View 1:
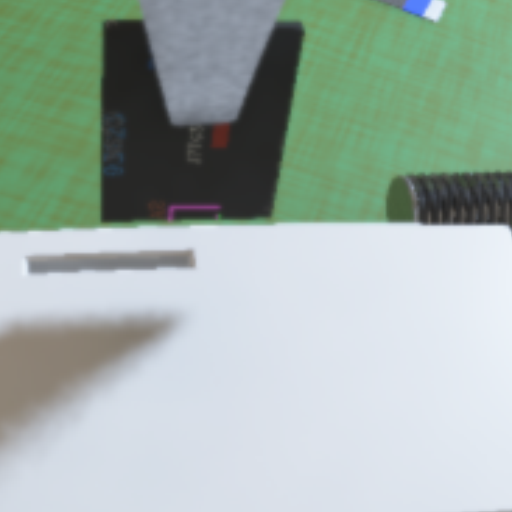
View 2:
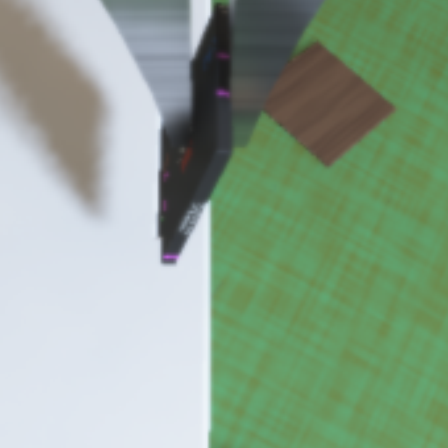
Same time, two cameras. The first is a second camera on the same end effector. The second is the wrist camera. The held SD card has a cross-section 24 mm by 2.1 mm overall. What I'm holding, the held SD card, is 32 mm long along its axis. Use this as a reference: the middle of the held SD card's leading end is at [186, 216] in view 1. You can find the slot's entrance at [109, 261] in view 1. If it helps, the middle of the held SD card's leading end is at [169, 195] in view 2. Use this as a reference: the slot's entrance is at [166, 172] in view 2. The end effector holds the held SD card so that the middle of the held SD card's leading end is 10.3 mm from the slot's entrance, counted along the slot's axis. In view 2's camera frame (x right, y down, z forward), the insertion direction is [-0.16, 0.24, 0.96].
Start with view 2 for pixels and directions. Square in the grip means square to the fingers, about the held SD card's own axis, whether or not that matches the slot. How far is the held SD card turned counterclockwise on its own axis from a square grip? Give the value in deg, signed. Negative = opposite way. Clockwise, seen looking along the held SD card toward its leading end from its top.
0
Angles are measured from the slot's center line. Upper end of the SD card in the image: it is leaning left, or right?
right
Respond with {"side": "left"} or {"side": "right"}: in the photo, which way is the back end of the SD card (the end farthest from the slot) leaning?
{"side": "right"}
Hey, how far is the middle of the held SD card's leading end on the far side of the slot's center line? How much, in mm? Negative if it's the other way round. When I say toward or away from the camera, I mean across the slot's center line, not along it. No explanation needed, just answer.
-10.5
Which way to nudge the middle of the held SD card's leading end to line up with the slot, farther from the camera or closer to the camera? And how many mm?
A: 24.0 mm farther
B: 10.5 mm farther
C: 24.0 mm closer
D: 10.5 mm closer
B
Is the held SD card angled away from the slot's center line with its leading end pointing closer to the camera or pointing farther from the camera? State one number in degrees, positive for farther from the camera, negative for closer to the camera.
-1
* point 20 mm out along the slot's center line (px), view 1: [111, 165]
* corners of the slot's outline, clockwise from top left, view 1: [26, 258], [190, 252], [191, 265], [26, 271]
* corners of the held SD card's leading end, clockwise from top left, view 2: [164, 130], [177, 132], [174, 266], [160, 264]
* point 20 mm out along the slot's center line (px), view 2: [184, 104]
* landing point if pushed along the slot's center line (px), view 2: [160, 226]
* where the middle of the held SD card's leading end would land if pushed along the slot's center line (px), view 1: [180, 263]
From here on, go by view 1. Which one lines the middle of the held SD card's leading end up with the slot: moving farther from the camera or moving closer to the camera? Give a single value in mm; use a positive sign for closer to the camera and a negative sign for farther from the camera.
0.7
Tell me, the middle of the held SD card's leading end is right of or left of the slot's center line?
right
